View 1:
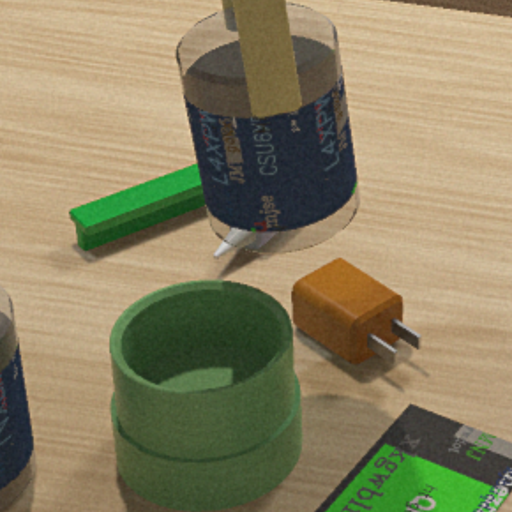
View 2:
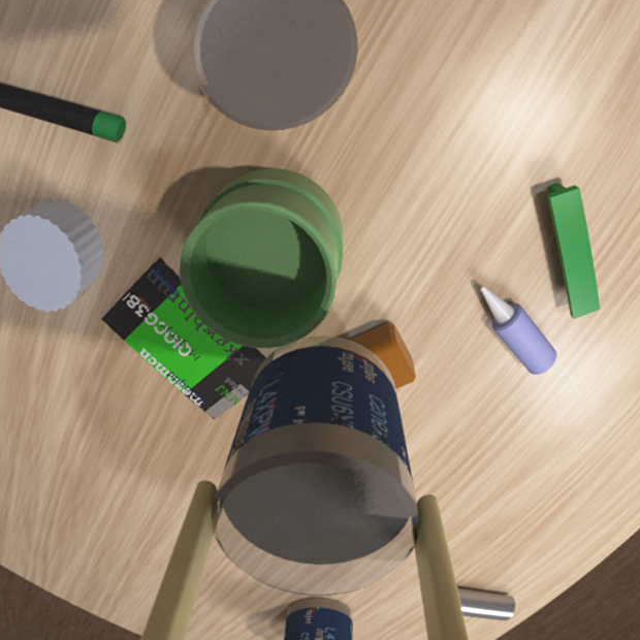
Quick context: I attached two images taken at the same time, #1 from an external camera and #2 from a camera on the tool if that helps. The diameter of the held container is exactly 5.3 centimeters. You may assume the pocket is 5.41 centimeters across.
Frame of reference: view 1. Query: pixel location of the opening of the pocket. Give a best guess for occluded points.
(201, 333)
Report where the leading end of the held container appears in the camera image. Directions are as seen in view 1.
(285, 211)
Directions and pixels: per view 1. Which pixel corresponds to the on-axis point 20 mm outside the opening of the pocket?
(198, 287)
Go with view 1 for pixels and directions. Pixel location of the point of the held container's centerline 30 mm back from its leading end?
(273, 140)
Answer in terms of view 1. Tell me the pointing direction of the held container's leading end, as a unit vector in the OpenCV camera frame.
[0.04, 0.83, 0.56]
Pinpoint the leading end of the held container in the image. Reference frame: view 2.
(323, 399)
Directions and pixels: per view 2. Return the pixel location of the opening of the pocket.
(256, 279)
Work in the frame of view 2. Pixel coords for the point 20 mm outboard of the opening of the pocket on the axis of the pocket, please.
(246, 302)
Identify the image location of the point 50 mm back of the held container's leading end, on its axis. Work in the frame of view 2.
(317, 486)
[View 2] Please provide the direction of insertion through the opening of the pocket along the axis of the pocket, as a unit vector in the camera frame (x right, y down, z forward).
[0.04, -0.33, 0.94]
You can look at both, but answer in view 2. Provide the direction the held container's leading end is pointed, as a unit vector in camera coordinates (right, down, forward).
[0.02, -0.23, 0.97]
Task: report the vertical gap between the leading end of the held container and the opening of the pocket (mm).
26.0 mm
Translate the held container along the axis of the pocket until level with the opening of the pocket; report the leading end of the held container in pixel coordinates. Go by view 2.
(326, 361)
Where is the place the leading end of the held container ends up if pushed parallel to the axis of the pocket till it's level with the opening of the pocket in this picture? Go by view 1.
(287, 270)
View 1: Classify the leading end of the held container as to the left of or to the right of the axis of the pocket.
Right
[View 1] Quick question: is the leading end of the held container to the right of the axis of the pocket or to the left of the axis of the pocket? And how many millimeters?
Right, 30.8 mm
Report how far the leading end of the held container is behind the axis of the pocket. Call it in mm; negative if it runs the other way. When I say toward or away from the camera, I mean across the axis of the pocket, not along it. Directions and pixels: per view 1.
32.5
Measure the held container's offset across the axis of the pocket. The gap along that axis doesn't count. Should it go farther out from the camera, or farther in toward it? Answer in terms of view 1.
Farther in toward the camera, 32.5 mm.
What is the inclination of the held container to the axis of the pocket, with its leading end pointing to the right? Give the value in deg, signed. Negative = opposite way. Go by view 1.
6
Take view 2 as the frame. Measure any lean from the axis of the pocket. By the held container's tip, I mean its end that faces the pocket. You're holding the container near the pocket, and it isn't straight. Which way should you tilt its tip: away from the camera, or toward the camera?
toward
